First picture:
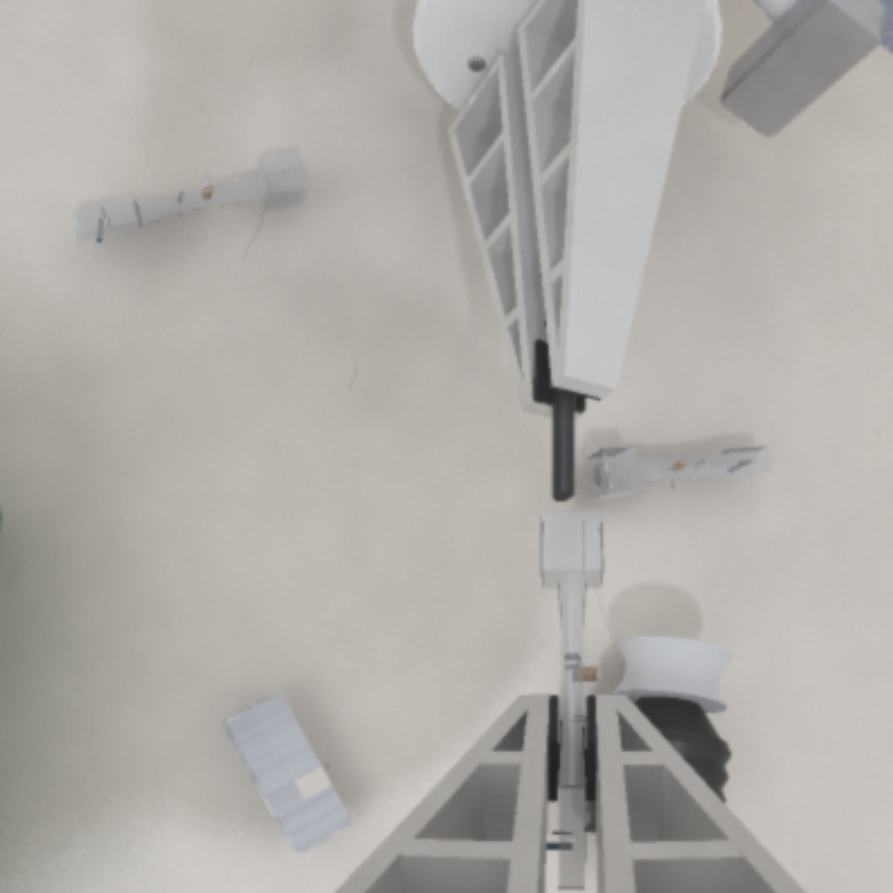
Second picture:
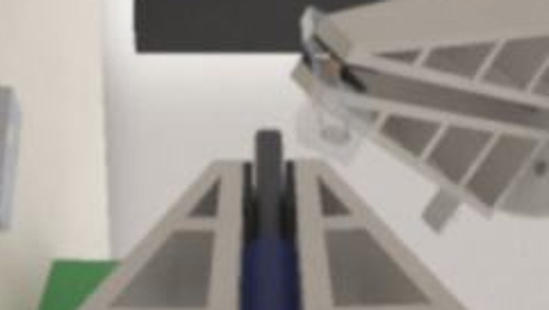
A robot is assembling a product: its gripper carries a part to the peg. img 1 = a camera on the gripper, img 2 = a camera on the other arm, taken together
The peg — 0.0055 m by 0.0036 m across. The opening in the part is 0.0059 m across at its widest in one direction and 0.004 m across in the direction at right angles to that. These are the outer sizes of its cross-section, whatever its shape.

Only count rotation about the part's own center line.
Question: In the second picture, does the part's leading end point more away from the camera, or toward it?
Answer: toward

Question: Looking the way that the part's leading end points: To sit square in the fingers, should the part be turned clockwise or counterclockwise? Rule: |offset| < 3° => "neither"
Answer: neither
